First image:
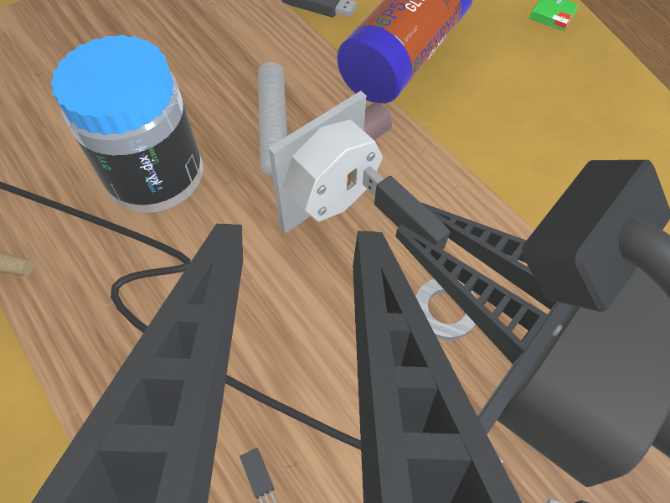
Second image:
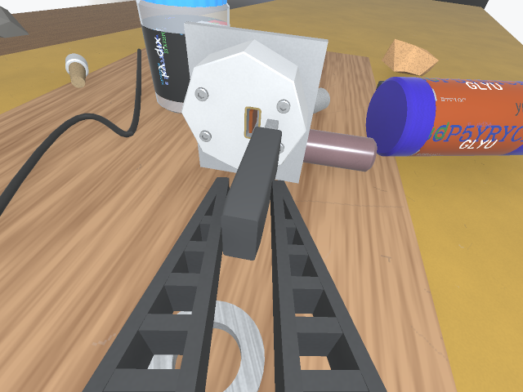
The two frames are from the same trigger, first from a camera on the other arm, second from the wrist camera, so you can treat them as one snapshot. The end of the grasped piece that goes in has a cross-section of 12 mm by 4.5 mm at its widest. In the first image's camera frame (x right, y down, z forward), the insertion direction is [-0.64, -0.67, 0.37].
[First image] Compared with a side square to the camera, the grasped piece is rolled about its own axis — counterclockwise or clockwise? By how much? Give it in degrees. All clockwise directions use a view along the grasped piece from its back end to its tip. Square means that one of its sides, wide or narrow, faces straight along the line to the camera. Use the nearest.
29° clockwise
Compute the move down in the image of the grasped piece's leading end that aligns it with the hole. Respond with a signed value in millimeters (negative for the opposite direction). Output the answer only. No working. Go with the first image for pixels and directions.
6.4
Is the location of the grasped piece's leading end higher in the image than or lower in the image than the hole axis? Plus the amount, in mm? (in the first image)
6.4 mm higher
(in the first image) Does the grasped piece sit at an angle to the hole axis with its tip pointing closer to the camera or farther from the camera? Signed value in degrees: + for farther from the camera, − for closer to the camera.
0
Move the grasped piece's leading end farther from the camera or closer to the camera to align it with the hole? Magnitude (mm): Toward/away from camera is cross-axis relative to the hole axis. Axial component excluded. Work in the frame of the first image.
5.6 mm closer
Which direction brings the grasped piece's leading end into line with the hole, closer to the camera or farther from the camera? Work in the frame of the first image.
Closer
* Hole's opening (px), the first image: (351, 179)
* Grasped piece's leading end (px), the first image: (366, 175)
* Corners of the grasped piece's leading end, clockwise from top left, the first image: (363, 170), (370, 165), (368, 179), (362, 184)
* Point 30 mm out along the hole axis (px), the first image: (392, 218)
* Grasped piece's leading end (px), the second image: (271, 133)
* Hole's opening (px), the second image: (252, 123)
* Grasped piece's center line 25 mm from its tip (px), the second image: (260, 170)
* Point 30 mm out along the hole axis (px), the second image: (232, 168)
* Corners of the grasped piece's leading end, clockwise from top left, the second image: (267, 118), (279, 120), (275, 146), (265, 145)
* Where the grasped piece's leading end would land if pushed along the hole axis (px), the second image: (272, 131)
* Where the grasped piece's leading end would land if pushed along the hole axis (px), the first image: (364, 173)
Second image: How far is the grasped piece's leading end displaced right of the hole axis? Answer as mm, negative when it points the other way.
8.5
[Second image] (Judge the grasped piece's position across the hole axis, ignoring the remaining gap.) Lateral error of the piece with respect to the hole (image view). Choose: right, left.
Right
